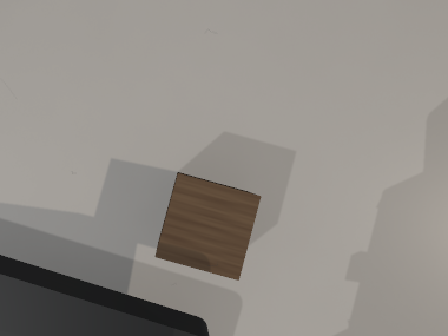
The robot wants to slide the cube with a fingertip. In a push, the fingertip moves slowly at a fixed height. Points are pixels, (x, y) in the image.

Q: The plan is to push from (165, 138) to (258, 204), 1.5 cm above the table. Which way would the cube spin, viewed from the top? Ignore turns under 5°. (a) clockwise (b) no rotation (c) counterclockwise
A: a
